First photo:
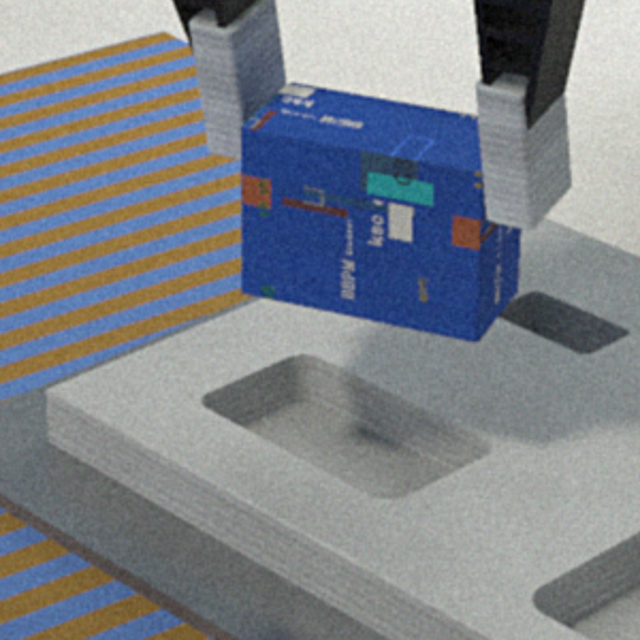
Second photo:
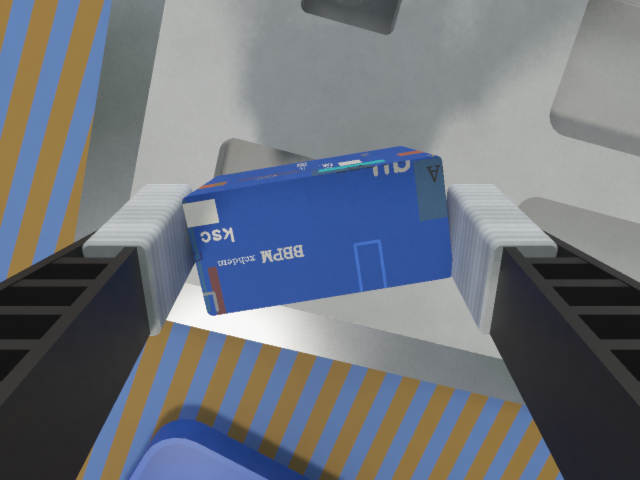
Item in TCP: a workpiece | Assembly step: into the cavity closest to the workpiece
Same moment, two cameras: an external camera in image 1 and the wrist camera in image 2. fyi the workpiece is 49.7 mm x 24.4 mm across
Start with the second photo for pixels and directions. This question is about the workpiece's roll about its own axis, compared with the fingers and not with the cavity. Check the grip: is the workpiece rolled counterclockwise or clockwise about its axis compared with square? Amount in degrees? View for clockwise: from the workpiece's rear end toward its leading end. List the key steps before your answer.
Across its leading end, its midline runs from [222, 222] to [410, 192]
Square in the fingers, that would run from [221, 207] to [410, 206]
So it's rolled about 9° counterclockwise
Final answer: Counterclockwise, 9°
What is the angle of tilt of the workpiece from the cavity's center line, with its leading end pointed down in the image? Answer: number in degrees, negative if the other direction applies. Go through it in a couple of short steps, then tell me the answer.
Leading end at [316, 207]
30 mm back along its center line: [320, 232]
If it were straight, that would be at [316, 230]
The difference has a component of 1.3 px down in the image
At about 4.79 px/mm, that's 1.3 / 4.79 = 0.3 mm
Its rear end leans asin(0.3 / 30) = 1° that way, so its leading end points up in the image
Final answer: -1
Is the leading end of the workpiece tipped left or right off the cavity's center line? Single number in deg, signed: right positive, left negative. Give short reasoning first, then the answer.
Leading end at [316, 207]
30 mm back along its center line: [320, 232]
If it were straight, that would be at [316, 230]
The difference has a component of 3.5 px right
At about 4.9 px/mm, that's 3.5 / 4.9 = 0.7 mm
Its rear end leans asin(0.7 / 30) = 1° that way, so its leading end points left
Final answer: -1
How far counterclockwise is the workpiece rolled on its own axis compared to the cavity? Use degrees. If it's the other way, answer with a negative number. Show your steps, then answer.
Across its leading end, its midline runs from [222, 222] to [410, 192]
Matched to the cavity, that would run from [223, 183] to [407, 230]
So it's rolled about 24° counterclockwise
Final answer: 24
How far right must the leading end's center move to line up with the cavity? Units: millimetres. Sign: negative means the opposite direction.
-5.4
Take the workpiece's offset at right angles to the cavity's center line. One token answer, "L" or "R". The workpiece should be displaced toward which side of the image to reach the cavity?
L
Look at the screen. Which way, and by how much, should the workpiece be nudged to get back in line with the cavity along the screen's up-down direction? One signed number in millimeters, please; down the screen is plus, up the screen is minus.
+4.5 mm
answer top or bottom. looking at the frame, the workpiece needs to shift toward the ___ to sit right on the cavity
bottom
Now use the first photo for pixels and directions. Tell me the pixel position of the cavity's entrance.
[344, 423]
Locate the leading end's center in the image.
[379, 291]
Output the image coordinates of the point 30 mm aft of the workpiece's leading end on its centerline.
[383, 152]
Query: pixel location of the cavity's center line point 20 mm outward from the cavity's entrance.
[344, 334]
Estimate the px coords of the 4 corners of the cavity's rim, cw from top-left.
[191, 400], [304, 349], [502, 447], [388, 505]
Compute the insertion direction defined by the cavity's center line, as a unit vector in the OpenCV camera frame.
[0.01, 0.92, 0.40]
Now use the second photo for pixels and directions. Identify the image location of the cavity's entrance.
[299, 206]
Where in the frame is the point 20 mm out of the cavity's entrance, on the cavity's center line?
[297, 217]
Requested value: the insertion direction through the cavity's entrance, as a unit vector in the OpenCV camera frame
[-0.01, -0.22, 0.97]
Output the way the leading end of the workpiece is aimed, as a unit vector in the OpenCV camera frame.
[-0.03, -0.23, 0.97]
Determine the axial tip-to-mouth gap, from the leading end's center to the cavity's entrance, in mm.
29.1 mm
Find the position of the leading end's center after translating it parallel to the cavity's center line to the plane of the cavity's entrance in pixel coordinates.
[316, 192]
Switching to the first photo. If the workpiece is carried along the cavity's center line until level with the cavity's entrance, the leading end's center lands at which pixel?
[378, 421]
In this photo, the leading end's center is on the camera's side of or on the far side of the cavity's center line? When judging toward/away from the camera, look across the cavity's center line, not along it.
Far side
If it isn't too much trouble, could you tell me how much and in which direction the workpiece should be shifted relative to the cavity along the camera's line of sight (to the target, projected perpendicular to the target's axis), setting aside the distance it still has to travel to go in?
1.0 mm toward the camera
